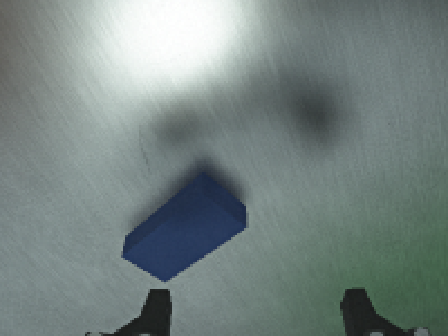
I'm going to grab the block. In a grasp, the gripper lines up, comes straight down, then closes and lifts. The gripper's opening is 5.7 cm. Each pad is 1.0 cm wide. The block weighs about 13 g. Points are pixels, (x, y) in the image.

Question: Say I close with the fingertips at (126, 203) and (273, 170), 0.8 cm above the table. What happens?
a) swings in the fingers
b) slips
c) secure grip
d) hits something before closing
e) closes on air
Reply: b
